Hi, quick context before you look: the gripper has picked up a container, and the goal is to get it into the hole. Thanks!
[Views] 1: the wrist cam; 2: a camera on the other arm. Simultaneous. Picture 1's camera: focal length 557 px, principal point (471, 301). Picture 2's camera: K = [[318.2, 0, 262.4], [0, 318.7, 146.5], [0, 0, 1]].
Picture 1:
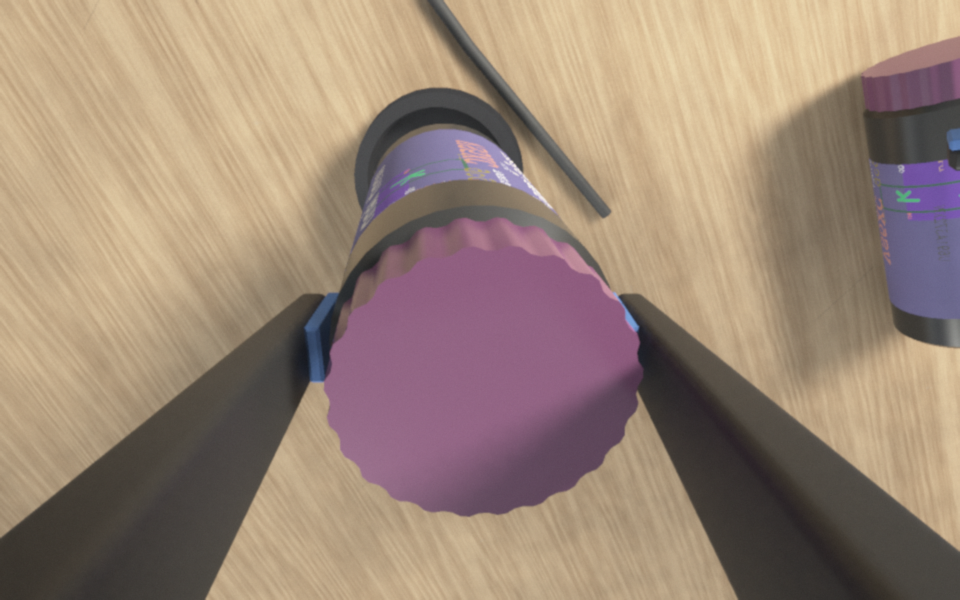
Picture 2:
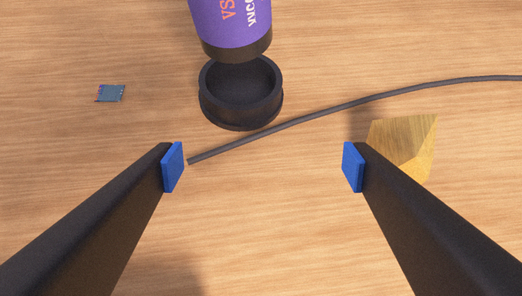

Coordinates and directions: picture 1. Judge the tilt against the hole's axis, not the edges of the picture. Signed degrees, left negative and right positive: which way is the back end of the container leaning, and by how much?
+5.6°

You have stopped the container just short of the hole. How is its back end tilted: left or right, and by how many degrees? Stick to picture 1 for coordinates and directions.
Right, 5.6°

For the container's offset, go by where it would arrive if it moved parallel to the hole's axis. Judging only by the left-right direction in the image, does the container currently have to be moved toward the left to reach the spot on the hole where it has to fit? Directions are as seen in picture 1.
Yes

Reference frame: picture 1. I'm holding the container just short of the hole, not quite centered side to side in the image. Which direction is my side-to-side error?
Rightward.

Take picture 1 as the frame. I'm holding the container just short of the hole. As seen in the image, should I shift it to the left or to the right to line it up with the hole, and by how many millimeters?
To the left, 4 mm

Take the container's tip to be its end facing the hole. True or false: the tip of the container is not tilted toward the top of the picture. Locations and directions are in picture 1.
False
